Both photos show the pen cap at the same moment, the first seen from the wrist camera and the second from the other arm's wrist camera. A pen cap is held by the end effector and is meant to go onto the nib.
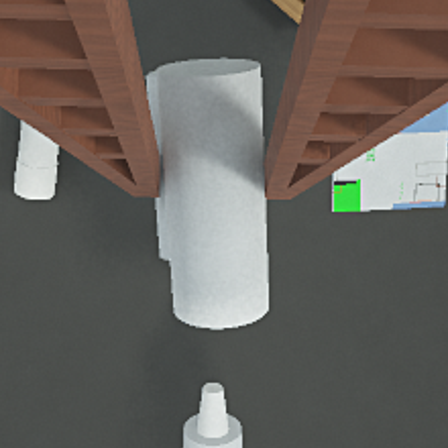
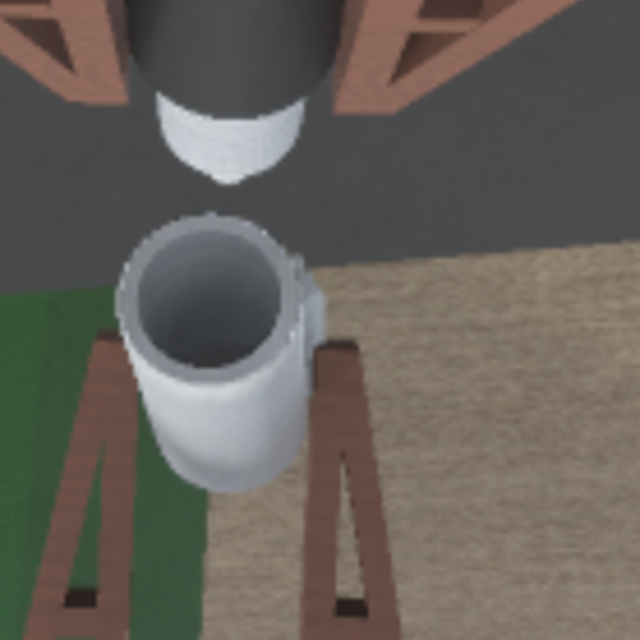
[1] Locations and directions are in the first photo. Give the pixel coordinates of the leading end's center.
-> (221, 308)

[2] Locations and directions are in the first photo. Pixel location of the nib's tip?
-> (213, 387)

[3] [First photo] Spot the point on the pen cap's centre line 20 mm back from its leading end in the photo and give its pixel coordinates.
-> (215, 201)

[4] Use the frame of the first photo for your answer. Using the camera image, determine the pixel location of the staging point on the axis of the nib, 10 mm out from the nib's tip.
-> (213, 342)

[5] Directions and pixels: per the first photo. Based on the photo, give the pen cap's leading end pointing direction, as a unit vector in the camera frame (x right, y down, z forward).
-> [0.05, 0.94, 0.35]

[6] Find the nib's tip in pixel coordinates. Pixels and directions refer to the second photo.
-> (228, 162)

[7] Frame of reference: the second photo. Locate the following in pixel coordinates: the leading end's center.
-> (208, 298)

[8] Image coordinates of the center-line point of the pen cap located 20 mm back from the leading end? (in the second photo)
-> (220, 359)

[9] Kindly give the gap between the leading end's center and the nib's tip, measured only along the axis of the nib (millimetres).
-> 19.6

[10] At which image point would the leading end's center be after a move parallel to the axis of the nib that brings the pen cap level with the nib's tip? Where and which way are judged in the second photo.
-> (210, 211)

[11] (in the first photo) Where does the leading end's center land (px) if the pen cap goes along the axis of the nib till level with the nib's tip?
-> (220, 401)

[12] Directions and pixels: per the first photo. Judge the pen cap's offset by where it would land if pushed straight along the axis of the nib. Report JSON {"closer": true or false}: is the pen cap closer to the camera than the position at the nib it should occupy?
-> {"closer": true}

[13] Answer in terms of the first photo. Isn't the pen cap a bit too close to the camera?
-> Yes

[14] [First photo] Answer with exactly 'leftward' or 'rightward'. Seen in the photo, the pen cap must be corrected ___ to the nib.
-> leftward

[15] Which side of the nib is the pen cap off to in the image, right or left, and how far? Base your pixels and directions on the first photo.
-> Right, 1.4 mm

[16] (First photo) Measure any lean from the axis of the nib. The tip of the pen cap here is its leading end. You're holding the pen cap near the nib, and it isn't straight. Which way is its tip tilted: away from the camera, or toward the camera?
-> toward

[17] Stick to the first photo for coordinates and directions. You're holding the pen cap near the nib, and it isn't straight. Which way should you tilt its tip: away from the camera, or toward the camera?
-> away

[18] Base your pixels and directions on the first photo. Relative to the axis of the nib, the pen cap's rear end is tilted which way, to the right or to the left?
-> Left

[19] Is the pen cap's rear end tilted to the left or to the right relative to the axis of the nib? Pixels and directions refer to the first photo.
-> Left
